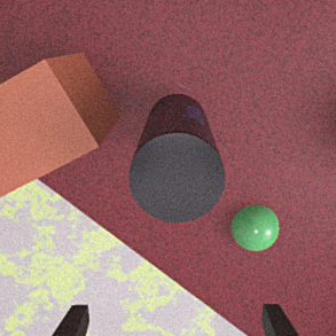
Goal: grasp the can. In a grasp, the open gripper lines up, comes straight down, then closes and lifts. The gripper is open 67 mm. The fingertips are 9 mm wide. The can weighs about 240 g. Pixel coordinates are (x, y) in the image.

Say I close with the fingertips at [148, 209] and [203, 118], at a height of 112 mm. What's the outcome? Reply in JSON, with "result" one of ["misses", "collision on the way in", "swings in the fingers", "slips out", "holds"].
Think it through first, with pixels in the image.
Way in: clear.
The fingers overlap it by 22 mm from their tips.
Width at the pads: 52 mm
Once gripped, the pads press on it head-on.
Weight: about 240 g
Center of mass: [177, 144], 1 mm horizontally from the middle of where it's gripped
The pads can hold that.
Answer: {"result": "holds"}
